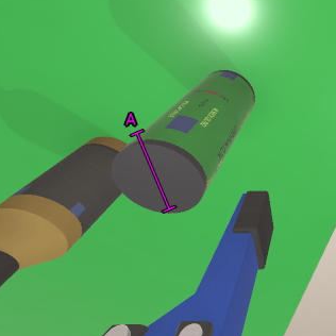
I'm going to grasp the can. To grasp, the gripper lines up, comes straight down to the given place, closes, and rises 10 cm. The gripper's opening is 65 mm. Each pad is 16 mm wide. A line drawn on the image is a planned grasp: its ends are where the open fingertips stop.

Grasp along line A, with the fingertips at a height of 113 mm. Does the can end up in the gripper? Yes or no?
No
